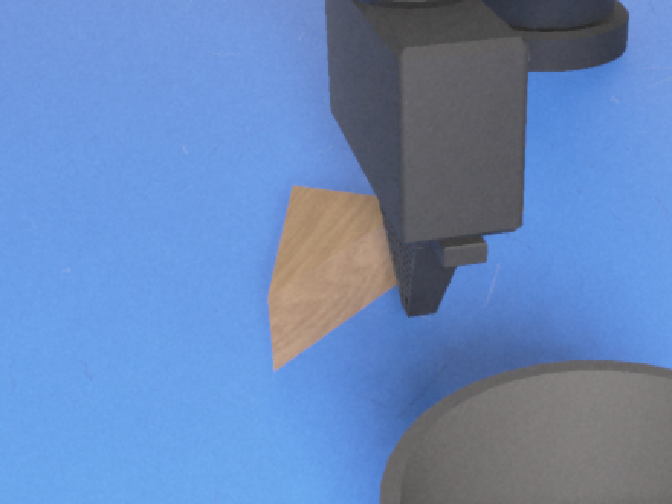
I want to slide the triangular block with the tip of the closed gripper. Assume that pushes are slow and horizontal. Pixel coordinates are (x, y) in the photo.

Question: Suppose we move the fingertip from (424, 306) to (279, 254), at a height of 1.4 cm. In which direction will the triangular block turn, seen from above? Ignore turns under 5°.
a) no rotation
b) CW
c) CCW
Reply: b
